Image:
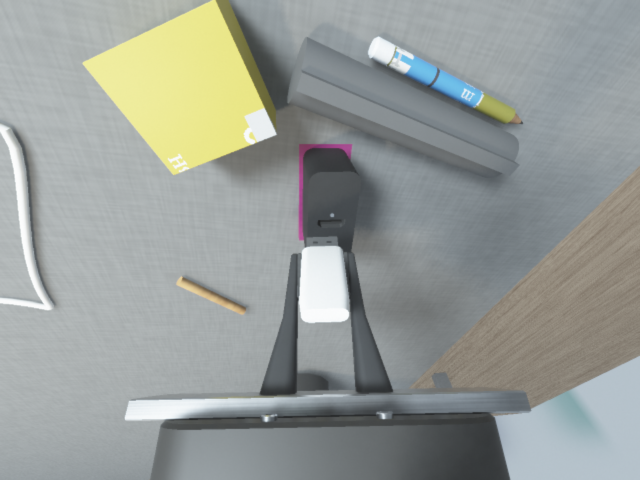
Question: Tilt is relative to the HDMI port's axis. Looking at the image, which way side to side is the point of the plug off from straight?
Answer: Right

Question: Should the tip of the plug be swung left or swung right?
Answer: It should be swung left.

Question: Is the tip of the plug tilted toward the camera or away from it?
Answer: away

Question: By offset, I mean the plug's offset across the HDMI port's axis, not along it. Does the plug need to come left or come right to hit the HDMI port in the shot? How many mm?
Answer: Right, 7 mm

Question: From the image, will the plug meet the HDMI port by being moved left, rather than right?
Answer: No

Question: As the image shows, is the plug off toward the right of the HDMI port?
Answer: No

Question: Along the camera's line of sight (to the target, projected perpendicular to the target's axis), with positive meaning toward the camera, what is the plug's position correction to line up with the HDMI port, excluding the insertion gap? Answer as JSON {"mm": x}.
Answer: {"mm": -3}

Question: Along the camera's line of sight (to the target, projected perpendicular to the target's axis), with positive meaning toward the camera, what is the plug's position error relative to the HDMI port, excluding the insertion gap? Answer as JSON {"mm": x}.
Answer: {"mm": 3}

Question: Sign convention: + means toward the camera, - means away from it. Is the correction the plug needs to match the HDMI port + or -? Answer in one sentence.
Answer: The correction is -.

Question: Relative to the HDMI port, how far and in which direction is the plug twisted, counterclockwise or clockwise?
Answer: It's twisted 4° counterclockwise.
